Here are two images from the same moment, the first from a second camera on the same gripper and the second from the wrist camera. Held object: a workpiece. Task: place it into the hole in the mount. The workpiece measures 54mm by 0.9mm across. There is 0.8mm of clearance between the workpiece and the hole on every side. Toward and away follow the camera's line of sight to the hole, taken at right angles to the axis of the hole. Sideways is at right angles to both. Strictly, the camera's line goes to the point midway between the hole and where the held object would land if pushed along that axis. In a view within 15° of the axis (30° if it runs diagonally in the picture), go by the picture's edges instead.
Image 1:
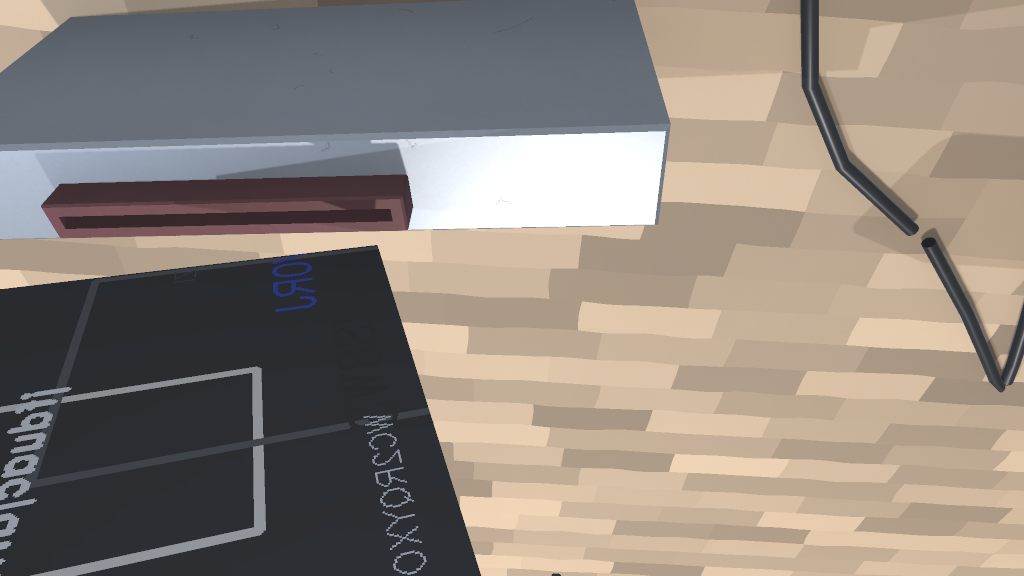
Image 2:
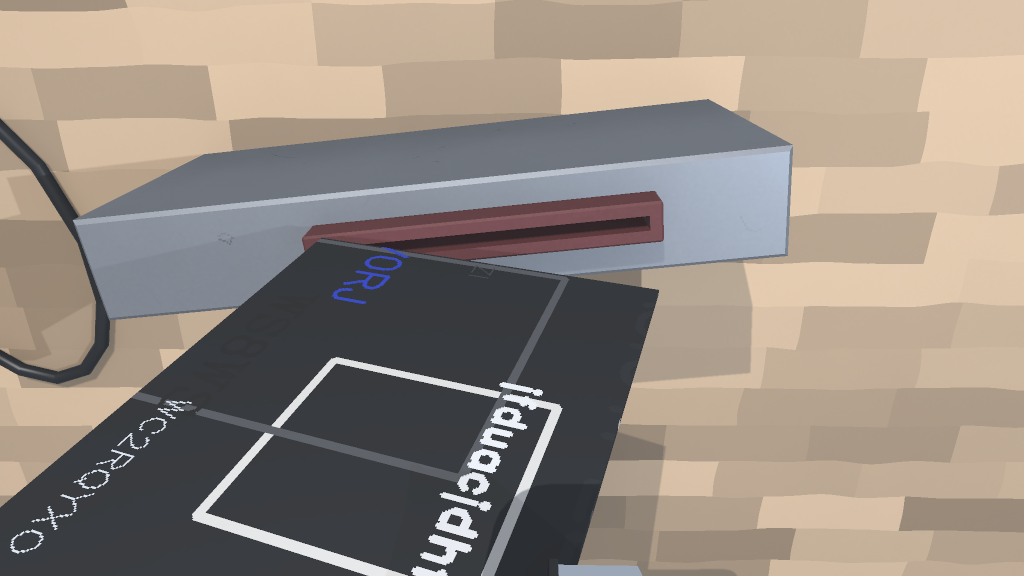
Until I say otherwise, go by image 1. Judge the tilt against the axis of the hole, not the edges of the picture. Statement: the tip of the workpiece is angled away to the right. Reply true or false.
false

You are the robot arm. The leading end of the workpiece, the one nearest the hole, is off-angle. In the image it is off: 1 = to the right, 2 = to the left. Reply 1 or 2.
2

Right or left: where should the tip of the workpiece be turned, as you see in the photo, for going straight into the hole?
right

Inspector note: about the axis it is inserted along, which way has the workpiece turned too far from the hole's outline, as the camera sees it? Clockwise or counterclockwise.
clockwise

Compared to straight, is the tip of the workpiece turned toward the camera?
No
